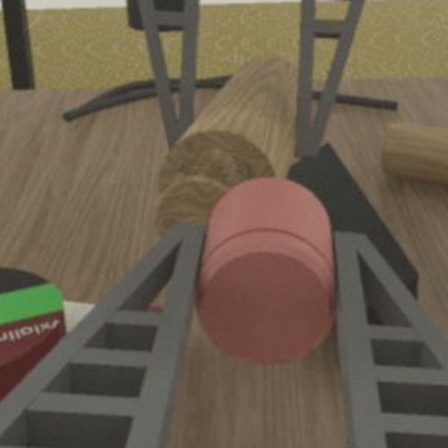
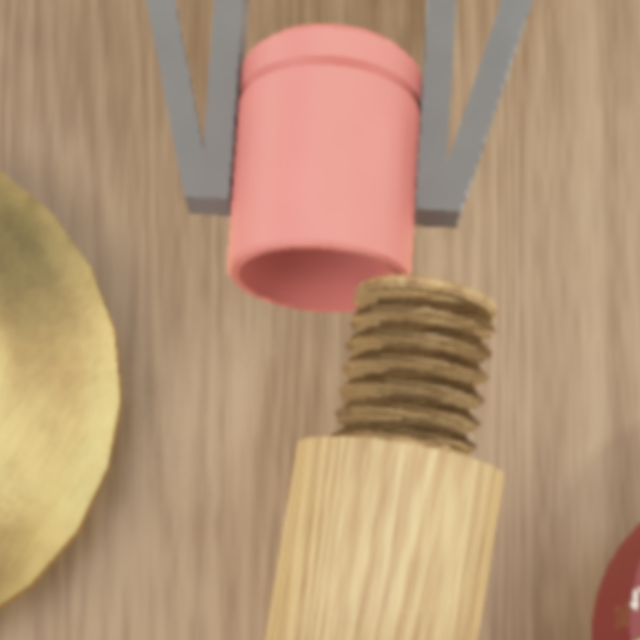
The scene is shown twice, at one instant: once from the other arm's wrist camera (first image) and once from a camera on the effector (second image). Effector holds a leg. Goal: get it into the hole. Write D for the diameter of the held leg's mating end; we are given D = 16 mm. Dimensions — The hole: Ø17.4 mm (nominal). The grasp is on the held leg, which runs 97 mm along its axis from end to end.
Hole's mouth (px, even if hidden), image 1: (269, 232)
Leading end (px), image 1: (198, 222)
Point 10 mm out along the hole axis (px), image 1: (271, 207)
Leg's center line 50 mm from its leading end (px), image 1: (243, 143)
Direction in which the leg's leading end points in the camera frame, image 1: [-0.13, 0.28, -0.95]
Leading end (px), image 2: (427, 297)
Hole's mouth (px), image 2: (318, 280)
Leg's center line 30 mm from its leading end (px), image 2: (382, 571)
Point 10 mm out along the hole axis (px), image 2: (312, 370)
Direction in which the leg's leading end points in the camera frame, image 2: [0.16, -0.99, 0.01]
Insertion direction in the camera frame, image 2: [0.06, -0.99, 0.10]
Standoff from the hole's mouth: 1.3 mm
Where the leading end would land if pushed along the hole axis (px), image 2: (427, 285)
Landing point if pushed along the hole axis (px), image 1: (197, 226)
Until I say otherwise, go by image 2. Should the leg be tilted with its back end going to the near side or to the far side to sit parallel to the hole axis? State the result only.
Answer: Near side
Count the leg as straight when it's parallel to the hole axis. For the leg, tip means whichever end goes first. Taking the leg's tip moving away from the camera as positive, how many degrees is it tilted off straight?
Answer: -4.8°
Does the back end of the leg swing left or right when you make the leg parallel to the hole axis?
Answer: Right
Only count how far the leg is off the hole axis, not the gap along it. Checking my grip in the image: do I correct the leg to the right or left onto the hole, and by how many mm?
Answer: Left, 11.8 mm
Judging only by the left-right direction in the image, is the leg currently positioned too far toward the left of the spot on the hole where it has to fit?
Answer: No
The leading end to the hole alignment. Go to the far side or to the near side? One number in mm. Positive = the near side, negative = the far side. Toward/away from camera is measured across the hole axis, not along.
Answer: -0.4
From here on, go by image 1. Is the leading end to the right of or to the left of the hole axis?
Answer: Left
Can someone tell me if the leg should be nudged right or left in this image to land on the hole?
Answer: It should be nudged right.
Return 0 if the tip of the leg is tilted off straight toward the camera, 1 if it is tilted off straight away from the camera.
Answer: 0
